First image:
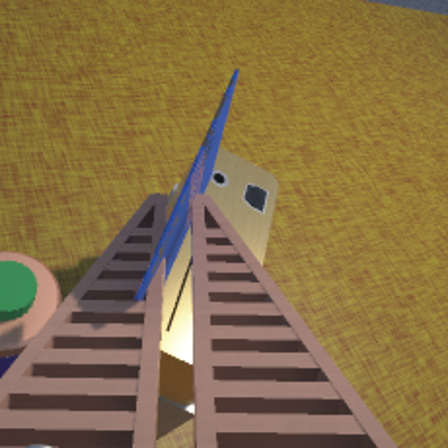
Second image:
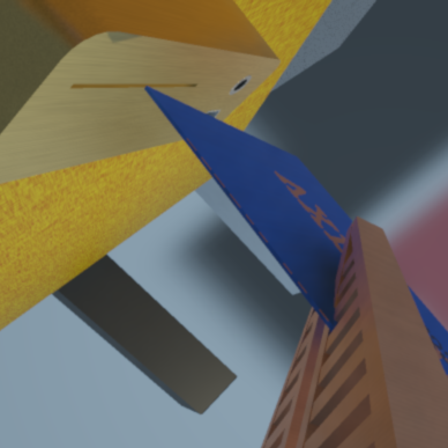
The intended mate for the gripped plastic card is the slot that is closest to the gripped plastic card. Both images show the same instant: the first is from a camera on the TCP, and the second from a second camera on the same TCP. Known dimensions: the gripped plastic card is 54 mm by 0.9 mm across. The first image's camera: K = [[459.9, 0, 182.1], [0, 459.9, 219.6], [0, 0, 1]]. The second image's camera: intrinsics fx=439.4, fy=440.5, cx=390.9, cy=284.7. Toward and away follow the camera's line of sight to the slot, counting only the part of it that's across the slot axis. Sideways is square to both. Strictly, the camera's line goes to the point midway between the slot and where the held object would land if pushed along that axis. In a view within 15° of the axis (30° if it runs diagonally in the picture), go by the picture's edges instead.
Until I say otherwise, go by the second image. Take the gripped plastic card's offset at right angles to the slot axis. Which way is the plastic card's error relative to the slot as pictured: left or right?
Right

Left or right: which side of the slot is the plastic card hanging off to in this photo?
right

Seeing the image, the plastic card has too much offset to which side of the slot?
The right

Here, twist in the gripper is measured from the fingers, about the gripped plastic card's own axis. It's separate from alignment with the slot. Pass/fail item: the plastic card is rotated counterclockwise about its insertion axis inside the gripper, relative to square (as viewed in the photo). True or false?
False

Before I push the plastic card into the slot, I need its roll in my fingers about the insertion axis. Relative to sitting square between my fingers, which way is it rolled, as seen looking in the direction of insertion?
Clockwise

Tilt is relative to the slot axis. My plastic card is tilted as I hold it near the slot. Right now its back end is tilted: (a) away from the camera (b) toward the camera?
b

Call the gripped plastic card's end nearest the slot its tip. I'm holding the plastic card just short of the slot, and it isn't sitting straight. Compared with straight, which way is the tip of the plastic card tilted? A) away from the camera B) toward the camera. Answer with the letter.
A

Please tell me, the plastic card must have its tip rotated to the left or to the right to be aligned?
To the left.
